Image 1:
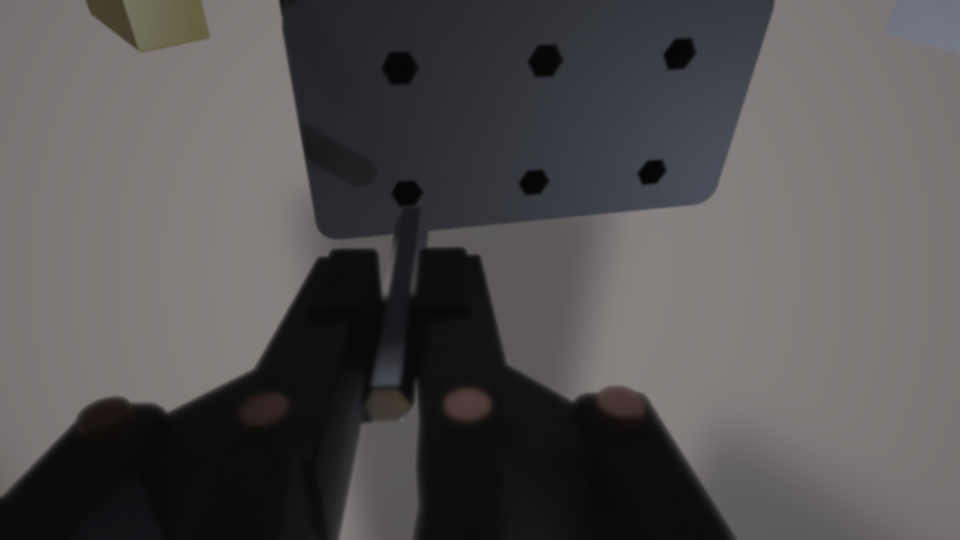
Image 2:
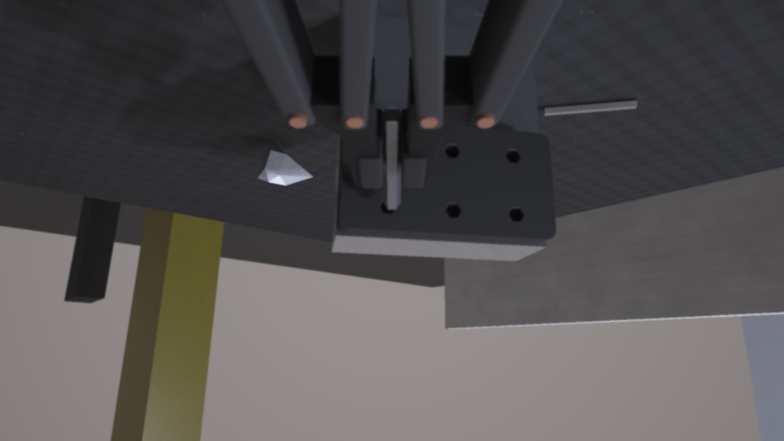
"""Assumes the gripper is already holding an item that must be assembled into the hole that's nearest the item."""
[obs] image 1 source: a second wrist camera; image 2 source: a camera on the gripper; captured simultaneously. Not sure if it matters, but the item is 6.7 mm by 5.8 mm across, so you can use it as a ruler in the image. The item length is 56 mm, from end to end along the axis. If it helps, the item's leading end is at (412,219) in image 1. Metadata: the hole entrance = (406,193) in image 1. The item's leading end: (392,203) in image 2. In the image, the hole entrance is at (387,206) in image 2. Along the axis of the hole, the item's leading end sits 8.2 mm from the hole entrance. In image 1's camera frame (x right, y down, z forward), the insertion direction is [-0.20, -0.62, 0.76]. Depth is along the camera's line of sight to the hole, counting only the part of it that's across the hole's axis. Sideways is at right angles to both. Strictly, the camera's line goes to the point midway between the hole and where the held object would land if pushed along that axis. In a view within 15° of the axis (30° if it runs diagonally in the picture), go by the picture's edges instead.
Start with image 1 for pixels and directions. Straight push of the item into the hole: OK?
No. Tilt the item's back end 8.2 degrees right and 11.7 degrees farther from the camera, pivoting on its tip. Shift the item 1.3 mm closer to the camera. Then slide it straight in.
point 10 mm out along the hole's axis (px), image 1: (411,219)
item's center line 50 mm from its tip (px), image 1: (391,373)
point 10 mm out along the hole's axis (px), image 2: (391,198)
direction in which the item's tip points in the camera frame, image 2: [0.00, 0.44, 0.90]
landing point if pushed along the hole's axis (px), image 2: (388,209)
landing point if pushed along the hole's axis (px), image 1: (408,198)
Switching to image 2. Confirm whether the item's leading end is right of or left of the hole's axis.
right
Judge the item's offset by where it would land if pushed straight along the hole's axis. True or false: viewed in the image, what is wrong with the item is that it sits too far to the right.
True
